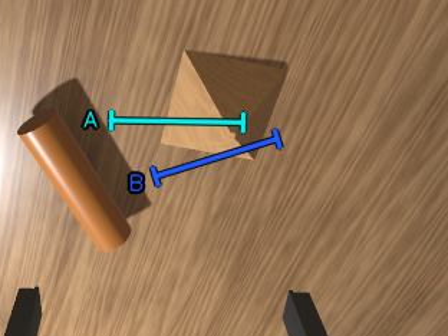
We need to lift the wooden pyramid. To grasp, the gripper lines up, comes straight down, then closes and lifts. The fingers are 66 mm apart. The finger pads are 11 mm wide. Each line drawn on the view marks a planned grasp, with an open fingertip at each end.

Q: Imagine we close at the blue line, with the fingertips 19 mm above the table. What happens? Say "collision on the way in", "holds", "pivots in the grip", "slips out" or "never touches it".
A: slips out
